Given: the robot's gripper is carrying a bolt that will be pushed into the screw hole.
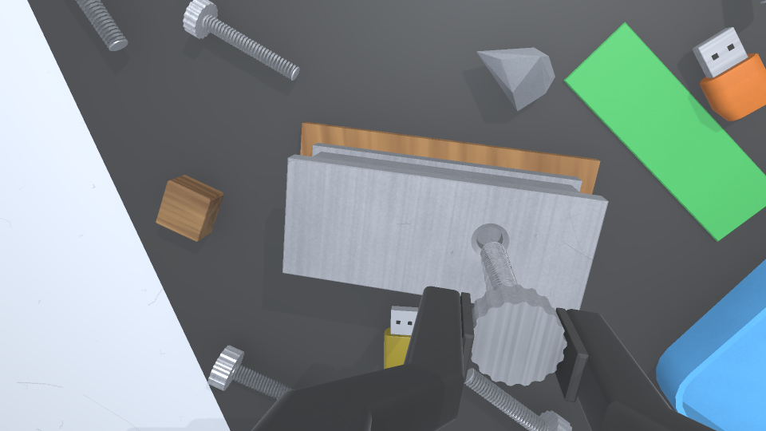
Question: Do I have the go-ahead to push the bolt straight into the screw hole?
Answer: Yes. It's lined up and straight, so guide it straight in.
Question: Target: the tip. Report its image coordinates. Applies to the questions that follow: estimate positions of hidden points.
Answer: (493, 253)
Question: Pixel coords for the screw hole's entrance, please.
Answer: (490, 241)
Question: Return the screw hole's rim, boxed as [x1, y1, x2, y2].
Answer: [476, 228, 503, 253]
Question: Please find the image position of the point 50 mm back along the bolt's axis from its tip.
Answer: (516, 343)
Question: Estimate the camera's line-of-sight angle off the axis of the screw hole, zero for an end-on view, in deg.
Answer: 20 degrees
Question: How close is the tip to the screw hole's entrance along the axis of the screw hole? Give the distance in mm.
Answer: 10.9 mm
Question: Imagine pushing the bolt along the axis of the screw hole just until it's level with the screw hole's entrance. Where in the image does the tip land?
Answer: (490, 241)
